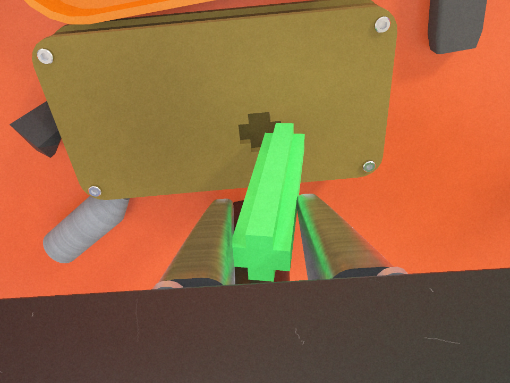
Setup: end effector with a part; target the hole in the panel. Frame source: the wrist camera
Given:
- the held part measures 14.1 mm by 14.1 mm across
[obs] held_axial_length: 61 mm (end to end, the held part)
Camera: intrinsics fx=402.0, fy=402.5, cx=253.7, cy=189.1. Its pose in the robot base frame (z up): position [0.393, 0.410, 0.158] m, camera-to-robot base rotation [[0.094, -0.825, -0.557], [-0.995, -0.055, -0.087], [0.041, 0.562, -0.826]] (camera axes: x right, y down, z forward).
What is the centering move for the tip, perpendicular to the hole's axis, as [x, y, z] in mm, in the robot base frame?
[-1.2, 8.3, 0.0]

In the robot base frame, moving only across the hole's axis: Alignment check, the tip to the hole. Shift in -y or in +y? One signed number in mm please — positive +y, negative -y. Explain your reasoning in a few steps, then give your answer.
Move right ≈ -8.3 mm, along [0.27, -0.96, 0.00]
Move away from the camera ≈ -1.1 mm, along [-0.96, -0.27, 0.00]
y: -8.3 × -0.96 + -1.1 × -0.27 = 8.3 mm
=> 8.3

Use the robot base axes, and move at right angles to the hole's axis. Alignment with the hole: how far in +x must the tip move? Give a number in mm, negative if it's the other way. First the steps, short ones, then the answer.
Move right ≈ -8.3 mm, along [0.27, -0.96, 0.00]
Move away from the camera ≈ -1.1 mm, along [-0.96, -0.27, 0.00]
x: -8.3 × 0.27 + -1.1 × -0.96 = -1.2 mm
=> -1.2

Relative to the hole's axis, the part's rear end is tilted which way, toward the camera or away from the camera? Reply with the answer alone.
toward

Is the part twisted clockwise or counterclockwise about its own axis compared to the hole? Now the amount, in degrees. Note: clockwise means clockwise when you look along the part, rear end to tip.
clockwise, 2 deg

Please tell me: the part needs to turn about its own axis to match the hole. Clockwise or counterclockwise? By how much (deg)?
counterclockwise, 2 deg

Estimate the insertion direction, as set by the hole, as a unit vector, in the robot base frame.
[0.00, 0.00, -1.00]

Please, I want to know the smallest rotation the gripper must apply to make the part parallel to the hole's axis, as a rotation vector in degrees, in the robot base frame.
[11, 0, 0]

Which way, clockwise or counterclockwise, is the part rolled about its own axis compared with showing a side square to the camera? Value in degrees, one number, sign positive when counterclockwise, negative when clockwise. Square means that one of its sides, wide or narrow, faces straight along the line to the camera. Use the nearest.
11

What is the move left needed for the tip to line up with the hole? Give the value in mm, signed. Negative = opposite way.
8.3

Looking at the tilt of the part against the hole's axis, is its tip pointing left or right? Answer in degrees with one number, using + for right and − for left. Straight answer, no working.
11

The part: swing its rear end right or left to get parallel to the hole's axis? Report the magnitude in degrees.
right, 11 deg

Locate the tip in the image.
x=284, y=141

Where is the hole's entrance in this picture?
x=260, y=132

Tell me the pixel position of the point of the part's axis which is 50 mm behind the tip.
x=266, y=228

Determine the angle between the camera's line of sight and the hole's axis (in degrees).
26 deg

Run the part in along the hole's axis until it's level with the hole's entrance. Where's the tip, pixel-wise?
x=282, y=131

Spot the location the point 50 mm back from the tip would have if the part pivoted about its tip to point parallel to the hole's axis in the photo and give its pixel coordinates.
x=304, y=231
